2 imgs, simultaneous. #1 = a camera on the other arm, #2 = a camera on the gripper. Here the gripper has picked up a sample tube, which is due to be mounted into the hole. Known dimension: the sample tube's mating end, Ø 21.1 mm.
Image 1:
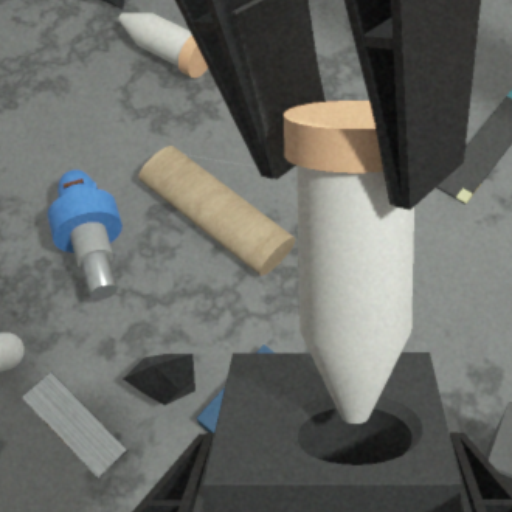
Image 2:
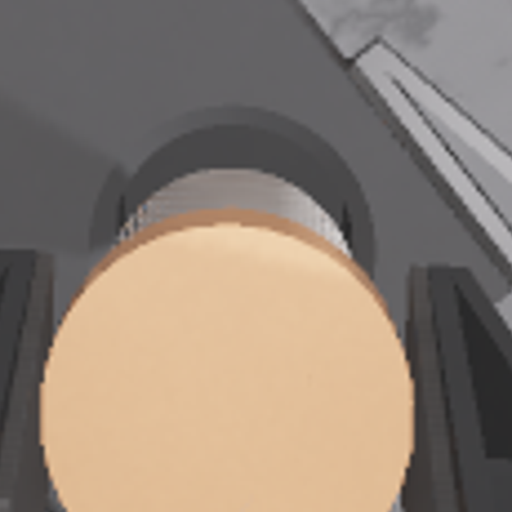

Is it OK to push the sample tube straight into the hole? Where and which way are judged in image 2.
Yes. It's lined up and straight, so push it straight in.
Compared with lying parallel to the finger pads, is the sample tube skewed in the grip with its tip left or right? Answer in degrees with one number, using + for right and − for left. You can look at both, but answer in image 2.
0
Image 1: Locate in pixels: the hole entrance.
(354, 426)
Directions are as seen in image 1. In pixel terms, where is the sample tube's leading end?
(354, 416)
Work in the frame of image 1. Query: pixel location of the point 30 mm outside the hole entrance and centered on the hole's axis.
(355, 283)
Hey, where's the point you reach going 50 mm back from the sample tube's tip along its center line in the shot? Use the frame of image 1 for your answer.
(355, 167)
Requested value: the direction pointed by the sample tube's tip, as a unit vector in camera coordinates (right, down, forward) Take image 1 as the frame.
[0.01, 0.96, 0.29]
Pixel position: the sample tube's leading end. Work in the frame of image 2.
(231, 254)
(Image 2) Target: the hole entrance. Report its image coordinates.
(231, 250)
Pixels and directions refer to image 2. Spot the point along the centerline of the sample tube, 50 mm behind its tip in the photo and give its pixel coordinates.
(227, 381)
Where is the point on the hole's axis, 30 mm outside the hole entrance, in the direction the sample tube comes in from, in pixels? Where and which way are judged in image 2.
(229, 317)
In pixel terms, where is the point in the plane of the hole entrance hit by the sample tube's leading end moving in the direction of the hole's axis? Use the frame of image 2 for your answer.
(231, 250)
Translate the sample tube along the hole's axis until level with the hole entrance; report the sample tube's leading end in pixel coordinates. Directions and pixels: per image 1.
(354, 426)
